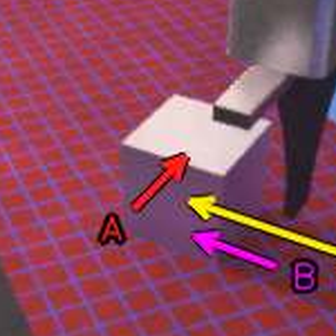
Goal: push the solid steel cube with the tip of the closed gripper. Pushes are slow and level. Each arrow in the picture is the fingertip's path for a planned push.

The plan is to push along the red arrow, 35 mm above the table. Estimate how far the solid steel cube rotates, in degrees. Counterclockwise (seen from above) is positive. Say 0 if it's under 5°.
0
